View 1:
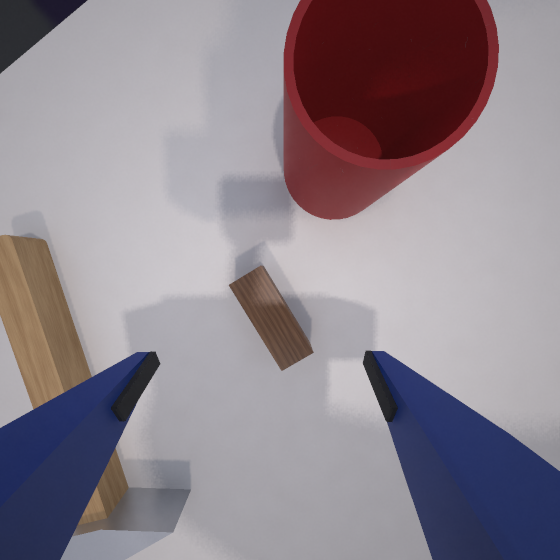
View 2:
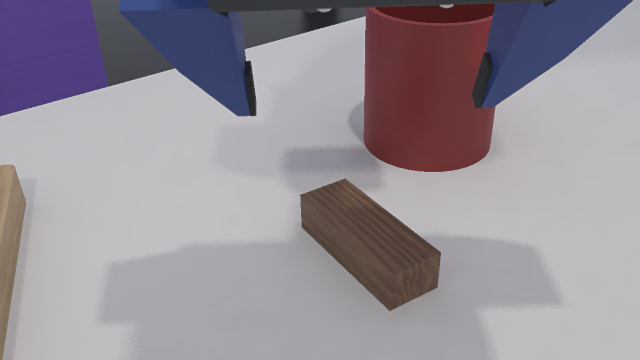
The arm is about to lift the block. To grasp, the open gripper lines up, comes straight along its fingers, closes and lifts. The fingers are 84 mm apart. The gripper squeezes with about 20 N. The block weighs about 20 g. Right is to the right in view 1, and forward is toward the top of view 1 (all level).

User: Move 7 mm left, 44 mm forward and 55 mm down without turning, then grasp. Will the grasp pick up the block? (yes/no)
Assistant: no

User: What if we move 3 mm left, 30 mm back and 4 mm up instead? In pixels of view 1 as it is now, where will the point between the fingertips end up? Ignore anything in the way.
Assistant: (253, 434)

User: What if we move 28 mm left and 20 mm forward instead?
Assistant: (191, 307)
